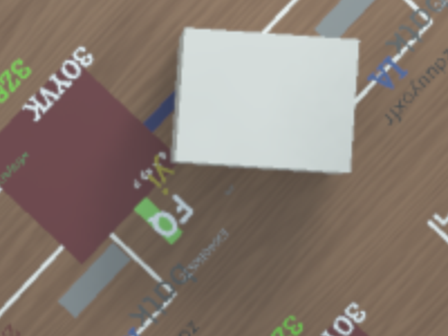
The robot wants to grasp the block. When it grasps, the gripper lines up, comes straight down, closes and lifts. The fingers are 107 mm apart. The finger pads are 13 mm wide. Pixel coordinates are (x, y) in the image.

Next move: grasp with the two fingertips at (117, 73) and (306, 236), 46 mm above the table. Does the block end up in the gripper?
No
